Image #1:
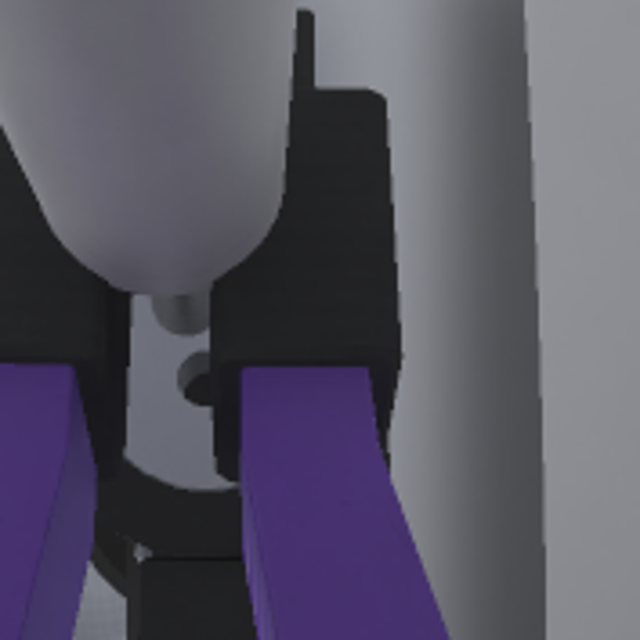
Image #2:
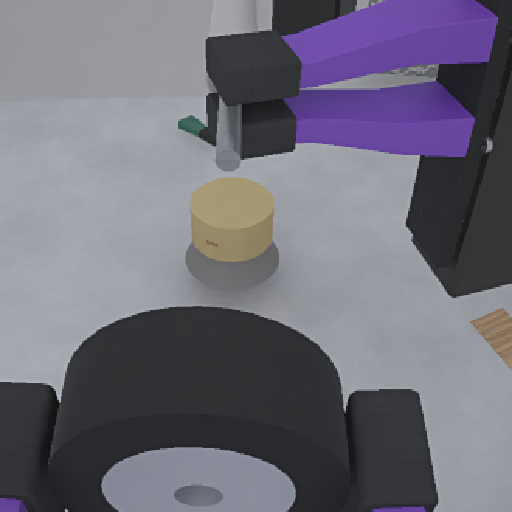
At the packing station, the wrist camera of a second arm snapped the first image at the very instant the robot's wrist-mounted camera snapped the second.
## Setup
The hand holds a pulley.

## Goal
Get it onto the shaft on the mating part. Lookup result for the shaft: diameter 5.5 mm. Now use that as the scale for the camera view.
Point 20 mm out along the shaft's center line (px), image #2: (225, 223)
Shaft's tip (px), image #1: (186, 301)
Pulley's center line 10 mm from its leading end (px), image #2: (200, 453)
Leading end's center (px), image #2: (202, 394)
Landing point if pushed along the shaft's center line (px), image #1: (186, 270)
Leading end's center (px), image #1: (206, 378)
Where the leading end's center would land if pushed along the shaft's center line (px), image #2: (216, 160)
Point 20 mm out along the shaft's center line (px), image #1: (194, 344)
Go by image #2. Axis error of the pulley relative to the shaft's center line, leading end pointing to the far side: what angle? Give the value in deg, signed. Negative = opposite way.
0
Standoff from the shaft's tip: 59 mm
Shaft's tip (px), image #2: (228, 160)
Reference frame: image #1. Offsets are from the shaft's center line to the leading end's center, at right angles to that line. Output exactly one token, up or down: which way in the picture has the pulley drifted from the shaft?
up
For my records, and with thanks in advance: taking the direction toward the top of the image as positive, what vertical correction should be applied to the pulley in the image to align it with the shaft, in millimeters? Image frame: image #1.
-3 mm
